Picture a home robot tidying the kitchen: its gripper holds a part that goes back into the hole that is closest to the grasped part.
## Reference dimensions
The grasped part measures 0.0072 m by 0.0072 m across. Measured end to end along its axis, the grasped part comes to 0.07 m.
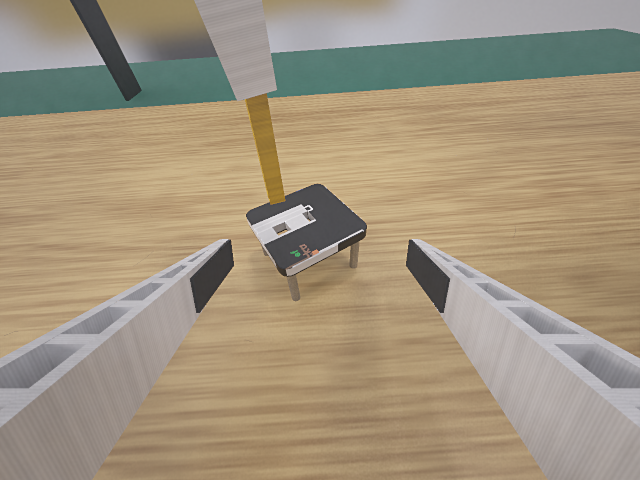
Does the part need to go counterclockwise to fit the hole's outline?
Yes
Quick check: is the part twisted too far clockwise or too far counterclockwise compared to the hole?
clockwise
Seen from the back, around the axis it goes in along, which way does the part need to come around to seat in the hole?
Counterclockwise
